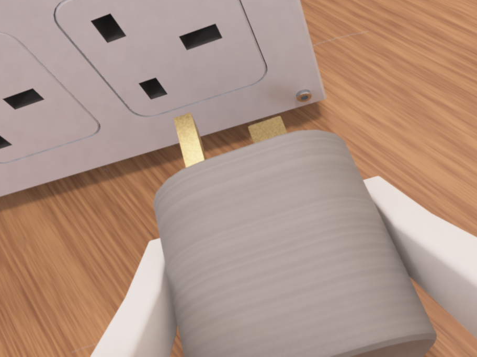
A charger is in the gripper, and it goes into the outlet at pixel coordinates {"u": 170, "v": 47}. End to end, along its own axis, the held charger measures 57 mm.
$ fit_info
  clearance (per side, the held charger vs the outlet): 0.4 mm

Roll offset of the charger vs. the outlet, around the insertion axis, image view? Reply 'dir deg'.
cw 7.2
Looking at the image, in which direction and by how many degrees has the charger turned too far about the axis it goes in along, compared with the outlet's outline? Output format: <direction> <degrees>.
clockwise 7.2
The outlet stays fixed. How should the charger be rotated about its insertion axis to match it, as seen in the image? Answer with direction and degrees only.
counterclockwise 7.2 degrees
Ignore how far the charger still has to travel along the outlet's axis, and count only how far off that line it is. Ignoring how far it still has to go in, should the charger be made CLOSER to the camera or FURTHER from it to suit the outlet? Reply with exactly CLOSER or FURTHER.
CLOSER
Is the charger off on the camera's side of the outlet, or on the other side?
the other side
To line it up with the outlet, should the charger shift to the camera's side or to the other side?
the camera's side
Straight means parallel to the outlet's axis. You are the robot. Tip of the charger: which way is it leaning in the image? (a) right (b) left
b
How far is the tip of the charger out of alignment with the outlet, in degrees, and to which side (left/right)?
7.6 degrees, left
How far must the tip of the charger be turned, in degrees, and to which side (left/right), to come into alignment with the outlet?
7.6 degrees, right
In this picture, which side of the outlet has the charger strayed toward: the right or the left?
It has strayed toward the right.
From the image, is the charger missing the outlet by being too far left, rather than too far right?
No
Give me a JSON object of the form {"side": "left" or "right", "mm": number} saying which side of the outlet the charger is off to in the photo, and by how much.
{"side": "right", "mm": 12.4}
